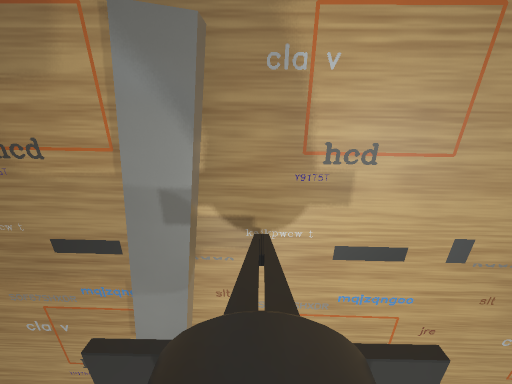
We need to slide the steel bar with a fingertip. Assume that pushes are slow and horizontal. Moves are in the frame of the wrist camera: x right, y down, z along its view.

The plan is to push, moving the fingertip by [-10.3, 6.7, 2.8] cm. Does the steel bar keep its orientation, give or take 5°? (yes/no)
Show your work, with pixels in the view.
The push goes from [261, 238] to [144, 307].
In the view, it goes mostly left.
The center of mass is at [163, 225].
The push's line passes below the center of mass.
Pushing left, below the center of mass, turns it clockwise.
Answer: no
